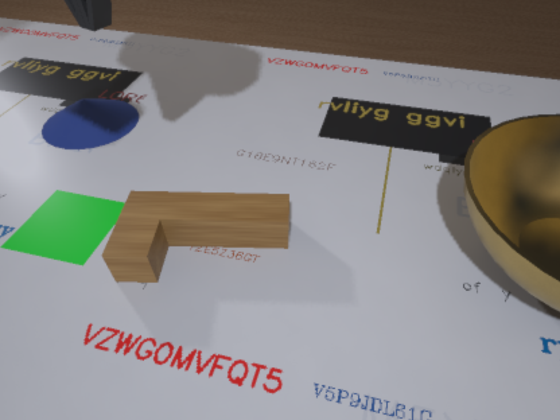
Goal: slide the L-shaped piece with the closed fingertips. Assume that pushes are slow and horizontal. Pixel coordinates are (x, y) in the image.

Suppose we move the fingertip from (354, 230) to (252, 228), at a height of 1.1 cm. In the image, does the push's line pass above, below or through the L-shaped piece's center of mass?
Through it

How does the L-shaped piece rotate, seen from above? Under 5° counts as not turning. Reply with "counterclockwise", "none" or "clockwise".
none
